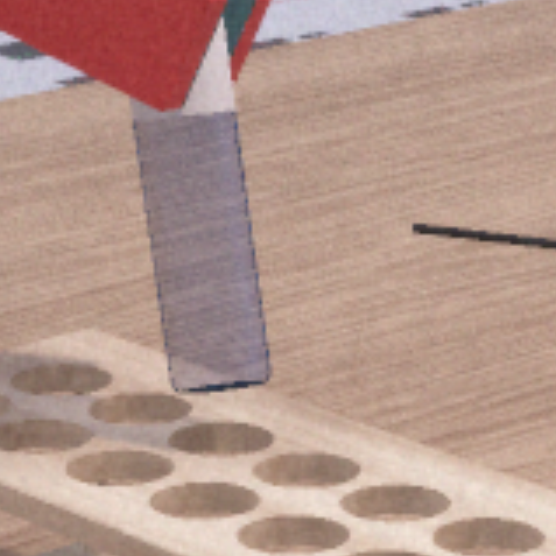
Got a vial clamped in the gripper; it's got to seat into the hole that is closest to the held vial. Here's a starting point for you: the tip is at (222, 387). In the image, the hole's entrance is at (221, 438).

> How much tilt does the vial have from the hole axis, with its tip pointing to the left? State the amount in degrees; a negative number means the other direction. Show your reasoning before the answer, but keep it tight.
Tip at (222, 387)
30 mm back along its center line: (195, 193)
If it were straight, that would be at (216, 198)
The difference has a component of 20.9 px to the left
At about 6.56 px/mm, that's 20.9 / 6.56 = 3.2 mm
Its rear end leans asin(3.2 / 30) = 6° that way, so its tip points to the right
Final answer: -6

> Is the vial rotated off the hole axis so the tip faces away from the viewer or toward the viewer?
toward
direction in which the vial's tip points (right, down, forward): [0.11, 0.97, 0.24]
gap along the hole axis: 8.5 mm
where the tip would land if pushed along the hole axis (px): (224, 439)
